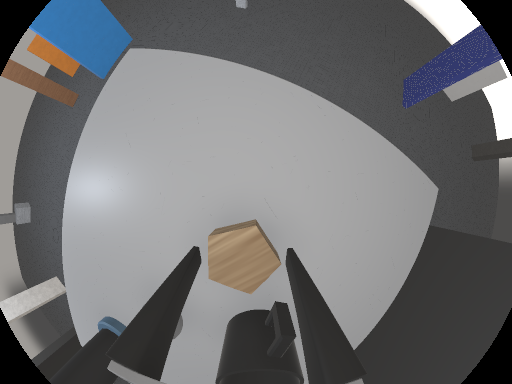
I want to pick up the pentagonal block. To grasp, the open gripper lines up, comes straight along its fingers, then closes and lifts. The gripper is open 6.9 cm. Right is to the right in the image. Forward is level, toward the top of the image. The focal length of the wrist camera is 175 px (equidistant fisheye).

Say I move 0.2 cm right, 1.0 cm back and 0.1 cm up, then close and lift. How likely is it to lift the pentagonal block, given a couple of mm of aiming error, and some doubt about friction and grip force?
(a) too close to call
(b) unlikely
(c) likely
a
